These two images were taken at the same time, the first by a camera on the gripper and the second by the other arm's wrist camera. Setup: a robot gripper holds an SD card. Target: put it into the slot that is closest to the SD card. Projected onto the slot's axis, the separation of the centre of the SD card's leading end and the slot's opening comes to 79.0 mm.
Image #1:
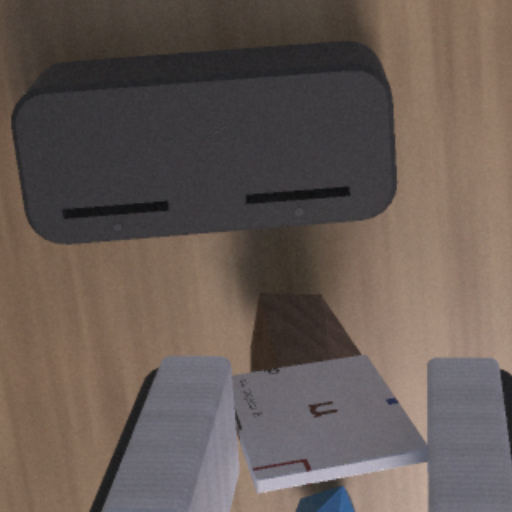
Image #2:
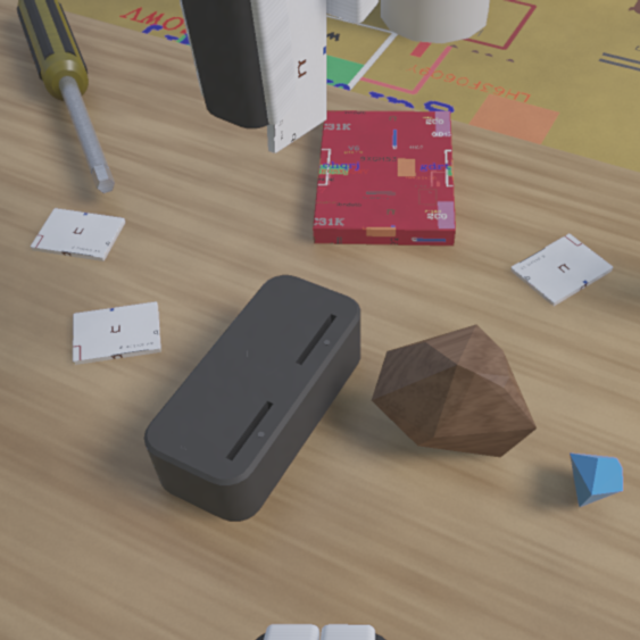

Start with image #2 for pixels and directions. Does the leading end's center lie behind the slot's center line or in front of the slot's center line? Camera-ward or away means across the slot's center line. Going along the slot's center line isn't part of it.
In front
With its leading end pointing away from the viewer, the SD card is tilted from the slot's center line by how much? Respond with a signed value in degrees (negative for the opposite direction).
-12
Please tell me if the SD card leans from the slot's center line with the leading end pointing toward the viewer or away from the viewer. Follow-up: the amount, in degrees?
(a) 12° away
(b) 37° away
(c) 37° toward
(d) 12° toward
d
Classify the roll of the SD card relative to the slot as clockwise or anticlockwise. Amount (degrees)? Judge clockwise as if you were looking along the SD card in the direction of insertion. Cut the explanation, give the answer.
Clockwise, 2°
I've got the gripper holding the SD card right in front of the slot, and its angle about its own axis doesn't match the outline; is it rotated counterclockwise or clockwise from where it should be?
It's rotated 2° clockwise from where it should be.
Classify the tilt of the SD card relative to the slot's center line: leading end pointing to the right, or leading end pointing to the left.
Left
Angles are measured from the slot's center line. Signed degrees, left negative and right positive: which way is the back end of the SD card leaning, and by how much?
+2°
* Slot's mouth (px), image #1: (297, 195)
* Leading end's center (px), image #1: (294, 371)
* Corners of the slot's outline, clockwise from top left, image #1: (244, 194), (349, 186), (350, 196), (245, 204)
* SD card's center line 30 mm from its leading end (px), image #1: (341, 463)
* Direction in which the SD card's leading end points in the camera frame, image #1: [-0.26, -0.19, 0.95]
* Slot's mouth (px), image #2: (316, 338)
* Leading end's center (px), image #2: (298, 135)
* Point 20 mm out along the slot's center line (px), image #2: (313, 296)
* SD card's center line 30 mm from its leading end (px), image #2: (294, 4)
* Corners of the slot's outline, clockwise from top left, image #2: (330, 313), (337, 316), (301, 365), (295, 362)
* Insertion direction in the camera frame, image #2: [0.02, 0.56, 0.83]
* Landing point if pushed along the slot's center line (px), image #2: (313, 342)
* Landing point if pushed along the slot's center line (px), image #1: (289, 195)
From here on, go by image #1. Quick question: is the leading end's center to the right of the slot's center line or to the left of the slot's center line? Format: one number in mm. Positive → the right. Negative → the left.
-1.9
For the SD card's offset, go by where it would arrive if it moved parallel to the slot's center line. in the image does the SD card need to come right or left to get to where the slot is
right
